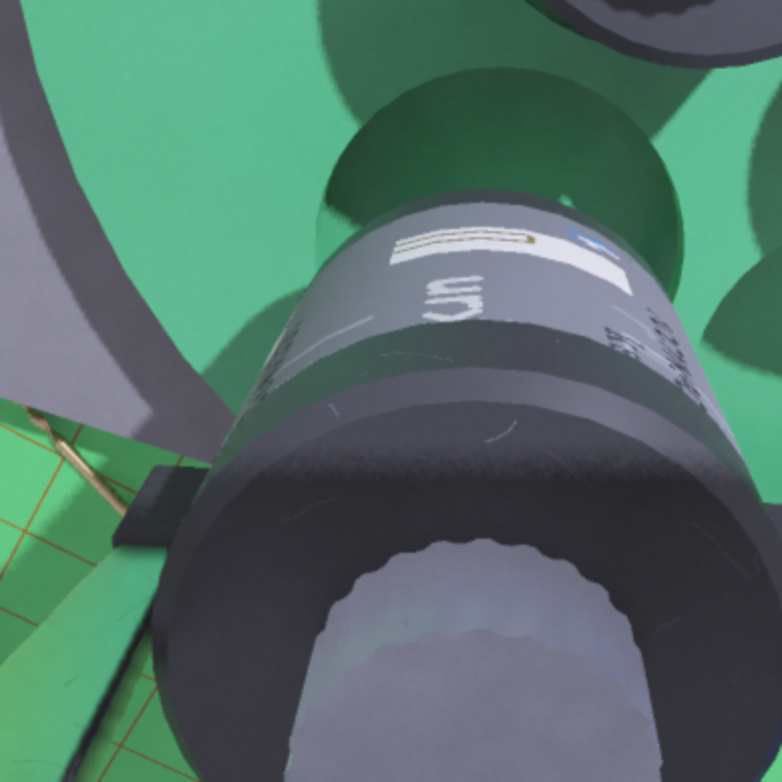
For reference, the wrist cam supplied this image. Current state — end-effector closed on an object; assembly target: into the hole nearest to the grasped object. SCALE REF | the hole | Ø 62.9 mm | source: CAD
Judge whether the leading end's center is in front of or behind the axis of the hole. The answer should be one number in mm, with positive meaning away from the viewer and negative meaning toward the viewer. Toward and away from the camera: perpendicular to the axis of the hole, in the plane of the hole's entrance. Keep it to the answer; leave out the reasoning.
+8.9
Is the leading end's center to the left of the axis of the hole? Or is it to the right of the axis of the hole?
left
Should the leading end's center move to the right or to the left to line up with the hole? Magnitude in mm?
right, 2.7 mm
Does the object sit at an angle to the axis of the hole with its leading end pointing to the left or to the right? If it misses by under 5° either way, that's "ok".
ok
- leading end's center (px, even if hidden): (485, 381)
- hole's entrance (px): (499, 254)
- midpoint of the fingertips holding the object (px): (480, 510)
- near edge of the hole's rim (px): (495, 67)
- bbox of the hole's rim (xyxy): [315, 67, 684, 420]
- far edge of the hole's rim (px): (503, 420)
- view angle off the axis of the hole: 17°
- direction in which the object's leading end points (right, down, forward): [0.01, -0.33, 0.94]
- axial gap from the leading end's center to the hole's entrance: 32.6 mm
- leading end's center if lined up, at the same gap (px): (502, 323)
